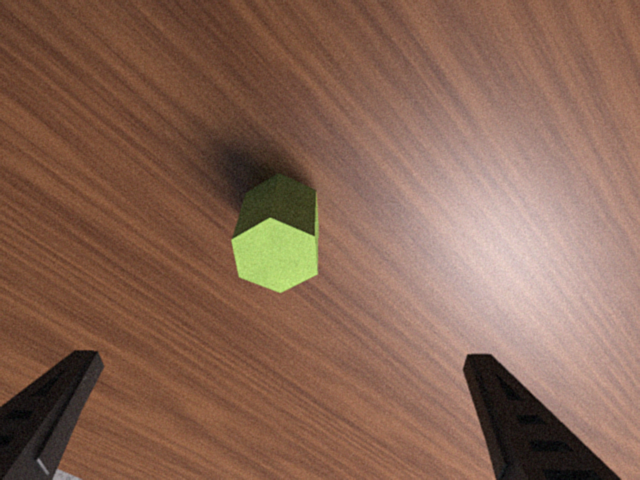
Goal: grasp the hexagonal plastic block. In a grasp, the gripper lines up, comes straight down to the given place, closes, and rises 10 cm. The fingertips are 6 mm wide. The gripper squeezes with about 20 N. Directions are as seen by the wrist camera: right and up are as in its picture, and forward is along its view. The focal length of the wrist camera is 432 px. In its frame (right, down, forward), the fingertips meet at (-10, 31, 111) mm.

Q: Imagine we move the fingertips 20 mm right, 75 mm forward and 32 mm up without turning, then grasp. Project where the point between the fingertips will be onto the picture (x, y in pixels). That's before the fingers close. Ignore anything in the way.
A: (344, 237)

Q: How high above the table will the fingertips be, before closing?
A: 22 mm

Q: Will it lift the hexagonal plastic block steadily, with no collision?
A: Yes.
